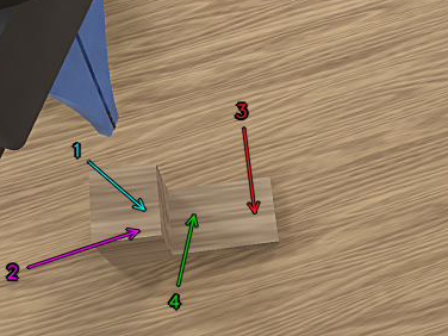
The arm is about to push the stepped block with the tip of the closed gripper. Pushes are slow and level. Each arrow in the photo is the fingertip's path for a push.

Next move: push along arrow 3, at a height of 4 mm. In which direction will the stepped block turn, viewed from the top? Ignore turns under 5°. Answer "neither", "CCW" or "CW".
CW
